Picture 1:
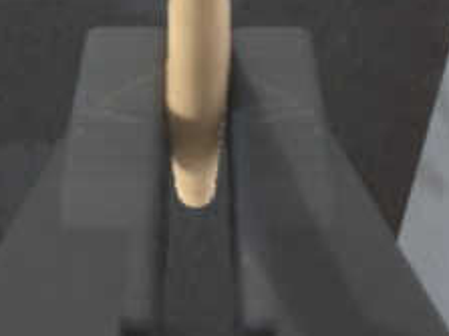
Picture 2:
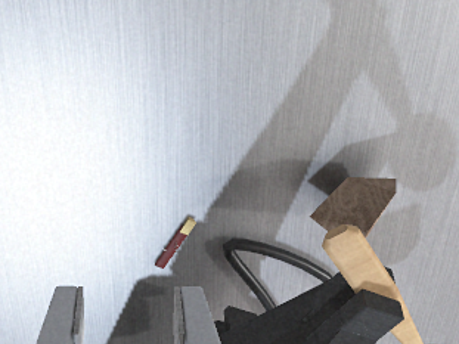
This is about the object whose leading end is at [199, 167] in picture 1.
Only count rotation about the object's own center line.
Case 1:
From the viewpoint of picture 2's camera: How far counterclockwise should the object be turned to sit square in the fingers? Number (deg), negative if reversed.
-7
